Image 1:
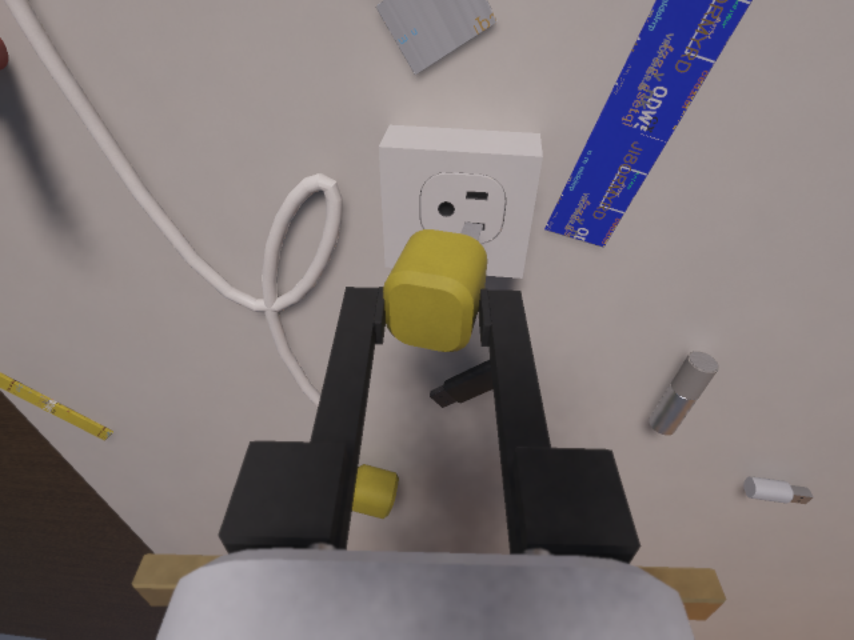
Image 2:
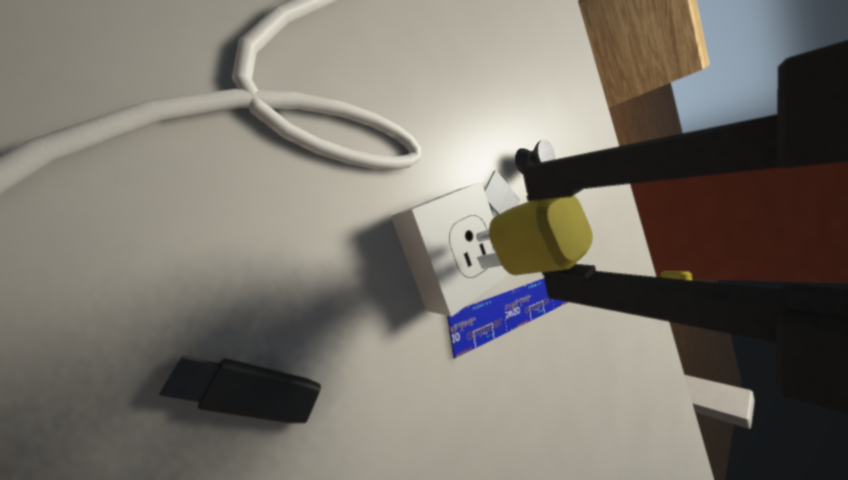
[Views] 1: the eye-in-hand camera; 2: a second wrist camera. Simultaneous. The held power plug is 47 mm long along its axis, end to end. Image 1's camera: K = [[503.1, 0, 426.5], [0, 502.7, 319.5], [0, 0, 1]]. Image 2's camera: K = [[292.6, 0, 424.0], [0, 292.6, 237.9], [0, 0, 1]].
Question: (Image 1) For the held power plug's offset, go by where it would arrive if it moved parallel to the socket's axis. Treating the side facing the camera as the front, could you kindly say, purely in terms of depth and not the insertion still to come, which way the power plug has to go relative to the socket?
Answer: Toward the front
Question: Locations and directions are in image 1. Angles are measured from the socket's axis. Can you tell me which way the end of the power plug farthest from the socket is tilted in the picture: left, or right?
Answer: Left
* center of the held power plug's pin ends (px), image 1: x=458, y=238
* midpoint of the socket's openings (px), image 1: x=461, y=210
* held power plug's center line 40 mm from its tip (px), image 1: x=430, y=305
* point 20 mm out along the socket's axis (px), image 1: x=457, y=238
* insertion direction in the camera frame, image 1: [0.12, -0.65, 0.75]
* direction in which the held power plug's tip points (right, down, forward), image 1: [0.26, -0.63, 0.73]
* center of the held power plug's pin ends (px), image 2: x=483, y=248
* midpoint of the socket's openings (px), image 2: x=472, y=246
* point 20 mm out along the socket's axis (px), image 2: x=501, y=243
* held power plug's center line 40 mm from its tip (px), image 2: x=555, y=229
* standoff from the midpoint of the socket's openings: 12.0 mm
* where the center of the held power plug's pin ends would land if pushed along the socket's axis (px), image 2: x=466, y=249
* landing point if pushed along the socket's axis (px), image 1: x=461, y=221
